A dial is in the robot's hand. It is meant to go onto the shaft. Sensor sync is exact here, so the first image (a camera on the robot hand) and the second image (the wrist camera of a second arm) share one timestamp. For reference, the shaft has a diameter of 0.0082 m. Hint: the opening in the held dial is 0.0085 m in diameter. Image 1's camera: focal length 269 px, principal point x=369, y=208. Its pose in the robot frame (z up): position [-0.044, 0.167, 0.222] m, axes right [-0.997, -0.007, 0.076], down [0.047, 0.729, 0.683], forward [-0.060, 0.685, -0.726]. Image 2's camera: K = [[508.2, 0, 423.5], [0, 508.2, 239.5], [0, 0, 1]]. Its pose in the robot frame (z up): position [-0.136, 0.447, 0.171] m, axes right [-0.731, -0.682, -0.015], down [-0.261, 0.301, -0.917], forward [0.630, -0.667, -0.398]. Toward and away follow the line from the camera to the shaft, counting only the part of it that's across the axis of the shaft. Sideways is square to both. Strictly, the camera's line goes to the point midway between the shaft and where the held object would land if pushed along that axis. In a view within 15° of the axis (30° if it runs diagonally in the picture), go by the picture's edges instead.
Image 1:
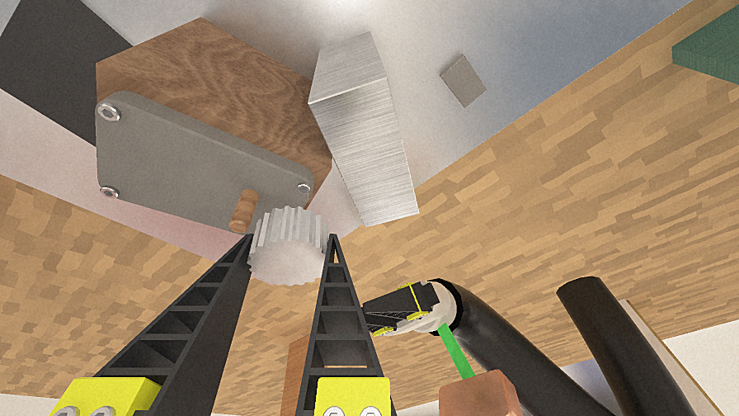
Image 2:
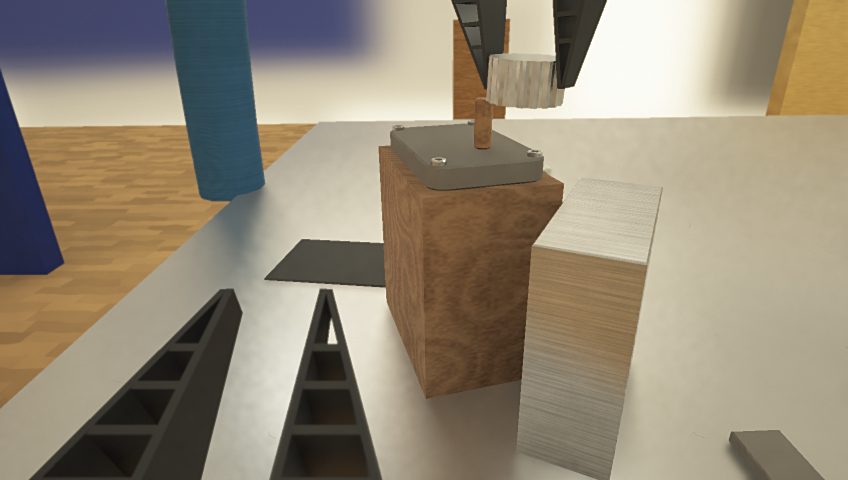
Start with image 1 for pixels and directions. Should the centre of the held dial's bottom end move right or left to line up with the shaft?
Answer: left
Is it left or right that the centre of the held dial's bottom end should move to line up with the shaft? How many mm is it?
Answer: left, 22.8 mm
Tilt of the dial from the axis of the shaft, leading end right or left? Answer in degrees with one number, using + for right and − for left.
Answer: -3
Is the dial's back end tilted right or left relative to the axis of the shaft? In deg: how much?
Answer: right, 3°
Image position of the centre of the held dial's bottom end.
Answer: x=293, y=231
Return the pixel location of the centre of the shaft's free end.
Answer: x=238, y=228
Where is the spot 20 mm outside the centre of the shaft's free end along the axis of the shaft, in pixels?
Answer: x=223, y=266
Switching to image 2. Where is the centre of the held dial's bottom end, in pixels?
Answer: x=524, y=101
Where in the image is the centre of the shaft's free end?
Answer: x=483, y=98
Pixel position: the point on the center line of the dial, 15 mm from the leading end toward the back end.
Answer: x=527, y=64
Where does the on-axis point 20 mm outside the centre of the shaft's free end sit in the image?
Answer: x=485, y=51
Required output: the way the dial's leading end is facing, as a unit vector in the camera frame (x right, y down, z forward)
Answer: [-0.02, 0.90, 0.43]
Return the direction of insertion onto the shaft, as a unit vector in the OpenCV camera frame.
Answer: [0.02, 0.92, 0.40]
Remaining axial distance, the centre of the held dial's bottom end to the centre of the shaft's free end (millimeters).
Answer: 0.9 mm
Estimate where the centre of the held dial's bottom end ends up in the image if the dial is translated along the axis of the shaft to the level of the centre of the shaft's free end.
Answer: x=523, y=103
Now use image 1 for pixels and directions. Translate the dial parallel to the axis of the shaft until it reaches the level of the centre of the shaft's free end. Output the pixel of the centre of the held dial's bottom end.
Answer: x=293, y=230
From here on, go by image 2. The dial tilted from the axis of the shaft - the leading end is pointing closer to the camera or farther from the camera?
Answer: farther
